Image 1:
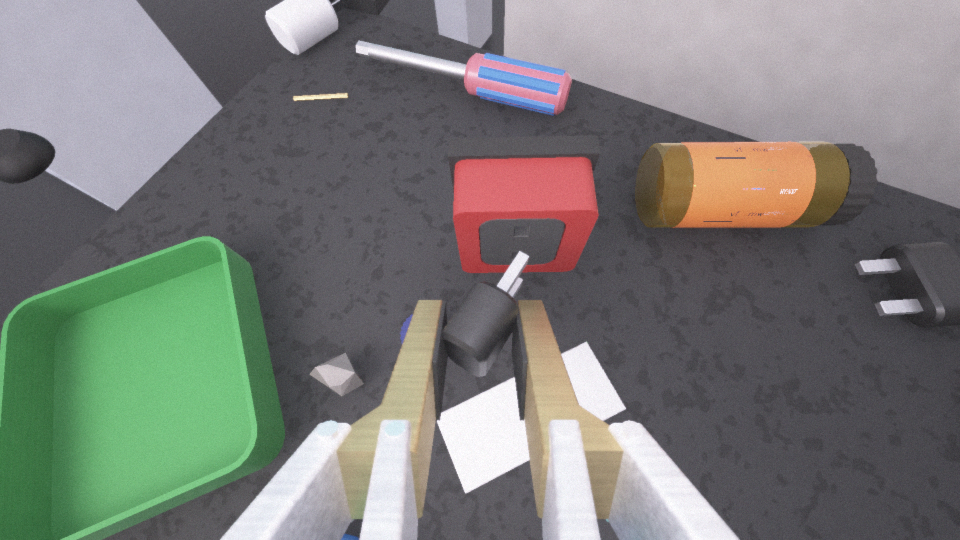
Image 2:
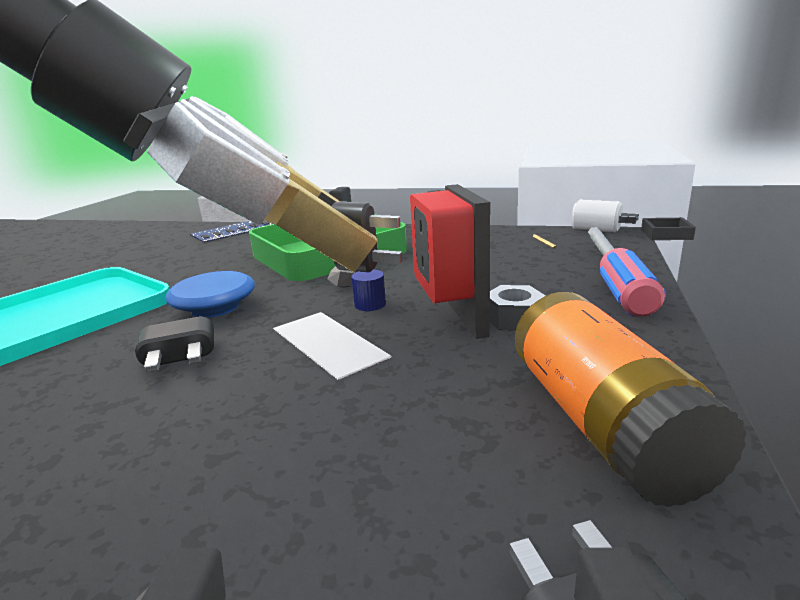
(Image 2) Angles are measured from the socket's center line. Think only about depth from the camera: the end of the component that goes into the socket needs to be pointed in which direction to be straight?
Away from the camera
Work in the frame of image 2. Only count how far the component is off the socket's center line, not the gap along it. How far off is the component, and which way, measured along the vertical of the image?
4.0 mm toward the top
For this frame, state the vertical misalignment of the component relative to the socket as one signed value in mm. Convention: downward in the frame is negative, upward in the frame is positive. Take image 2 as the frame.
+4.0 mm
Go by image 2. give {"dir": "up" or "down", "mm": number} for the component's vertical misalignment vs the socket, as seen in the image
{"dir": "up", "mm": 4.0}
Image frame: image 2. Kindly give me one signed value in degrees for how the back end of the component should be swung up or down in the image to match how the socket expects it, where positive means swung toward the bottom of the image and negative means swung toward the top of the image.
+10°
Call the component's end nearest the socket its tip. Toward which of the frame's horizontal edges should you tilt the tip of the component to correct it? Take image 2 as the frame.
Toward the top edge
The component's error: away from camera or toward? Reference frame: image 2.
Toward the camera.
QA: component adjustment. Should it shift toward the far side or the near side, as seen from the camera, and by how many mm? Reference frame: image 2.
Far side, 1.0 mm
